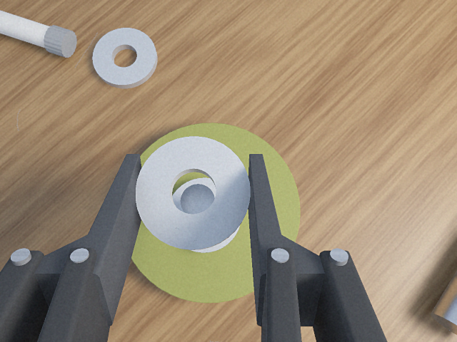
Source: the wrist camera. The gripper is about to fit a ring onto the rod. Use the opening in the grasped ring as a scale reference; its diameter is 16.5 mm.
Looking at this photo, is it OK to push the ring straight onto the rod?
Yes. It's lined up and straight, so slide it straight on.

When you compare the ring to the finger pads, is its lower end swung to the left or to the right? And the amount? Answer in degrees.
0 degrees

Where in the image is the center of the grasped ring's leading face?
x=194, y=193

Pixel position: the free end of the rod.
x=197, y=200

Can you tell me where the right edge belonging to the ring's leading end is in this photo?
x=249, y=193

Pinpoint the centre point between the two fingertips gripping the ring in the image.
x=195, y=178

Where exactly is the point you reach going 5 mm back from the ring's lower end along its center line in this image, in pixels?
x=193, y=191

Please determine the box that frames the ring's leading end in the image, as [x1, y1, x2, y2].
[139, 141, 249, 249]

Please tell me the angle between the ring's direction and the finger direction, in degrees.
48 degrees

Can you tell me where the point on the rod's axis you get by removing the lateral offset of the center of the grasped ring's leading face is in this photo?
x=193, y=192

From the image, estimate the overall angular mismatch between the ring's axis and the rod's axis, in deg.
0 degrees
